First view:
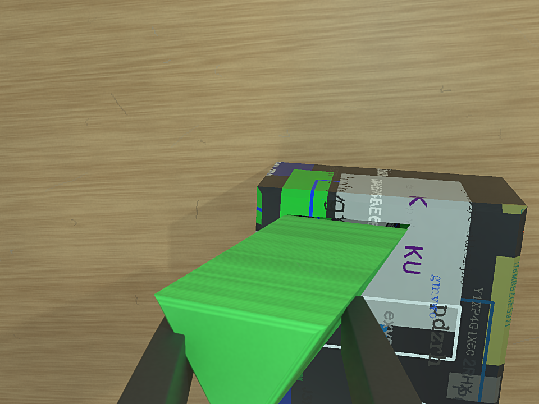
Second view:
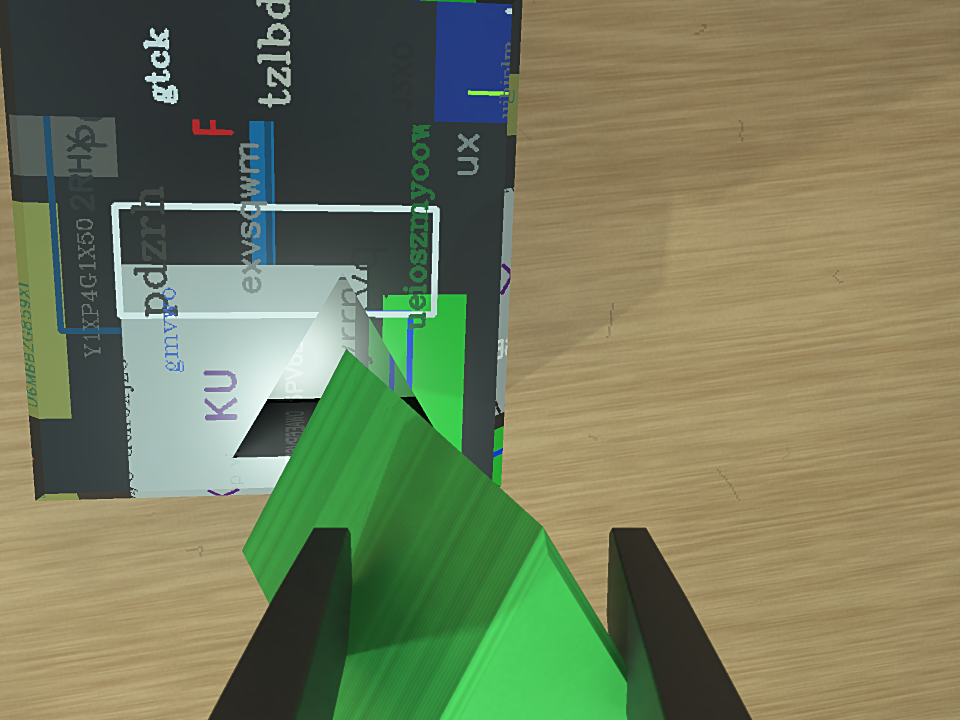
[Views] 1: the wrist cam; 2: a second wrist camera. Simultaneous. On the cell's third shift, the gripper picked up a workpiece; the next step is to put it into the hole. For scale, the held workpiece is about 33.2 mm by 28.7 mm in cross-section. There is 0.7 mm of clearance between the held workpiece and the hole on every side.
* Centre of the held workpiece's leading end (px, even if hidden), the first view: (344, 255)
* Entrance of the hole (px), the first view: (345, 252)
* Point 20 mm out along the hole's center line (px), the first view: (342, 277)
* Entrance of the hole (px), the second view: (342, 396)
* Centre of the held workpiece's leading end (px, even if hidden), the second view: (347, 469)
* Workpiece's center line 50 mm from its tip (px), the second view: (481, 632)
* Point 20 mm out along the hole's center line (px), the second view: (348, 437)
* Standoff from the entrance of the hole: 18 mm
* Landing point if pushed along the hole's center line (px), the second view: (341, 428)
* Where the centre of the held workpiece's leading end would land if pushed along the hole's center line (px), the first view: (347, 234)

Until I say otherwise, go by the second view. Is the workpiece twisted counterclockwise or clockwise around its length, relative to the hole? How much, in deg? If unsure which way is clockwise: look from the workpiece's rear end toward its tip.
Counterclockwise, 2 deg

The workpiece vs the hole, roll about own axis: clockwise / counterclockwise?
Counterclockwise

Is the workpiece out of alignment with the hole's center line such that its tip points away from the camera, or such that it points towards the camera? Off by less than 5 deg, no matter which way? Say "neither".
neither

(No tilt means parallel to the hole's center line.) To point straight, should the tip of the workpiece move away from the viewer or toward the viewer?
away

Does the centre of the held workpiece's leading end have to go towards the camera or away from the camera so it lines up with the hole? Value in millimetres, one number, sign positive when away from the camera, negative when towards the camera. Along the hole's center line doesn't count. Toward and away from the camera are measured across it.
-5

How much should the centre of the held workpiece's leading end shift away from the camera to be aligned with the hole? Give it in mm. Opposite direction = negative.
-5

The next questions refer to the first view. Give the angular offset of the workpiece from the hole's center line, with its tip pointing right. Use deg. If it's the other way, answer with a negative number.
14

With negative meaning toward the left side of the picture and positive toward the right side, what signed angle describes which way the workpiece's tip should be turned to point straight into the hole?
-14°
